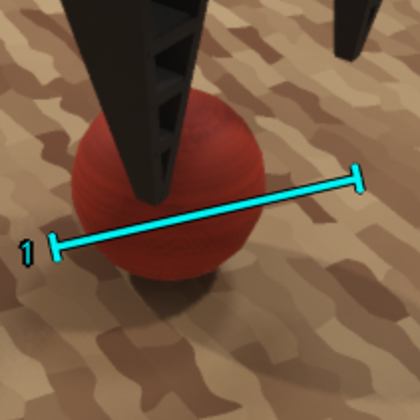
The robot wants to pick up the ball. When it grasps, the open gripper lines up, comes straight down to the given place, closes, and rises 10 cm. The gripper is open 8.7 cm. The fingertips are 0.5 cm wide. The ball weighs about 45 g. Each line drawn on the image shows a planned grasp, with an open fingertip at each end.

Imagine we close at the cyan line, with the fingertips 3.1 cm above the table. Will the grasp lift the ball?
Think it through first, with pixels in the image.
Open fingertips: [54, 247] and [357, 178]
Way in: clear.
The fingers overlap it by 1.0 cm from their tips.
They meet a corner or a slope.
That's too steep for friction to hold.
Answer: No.
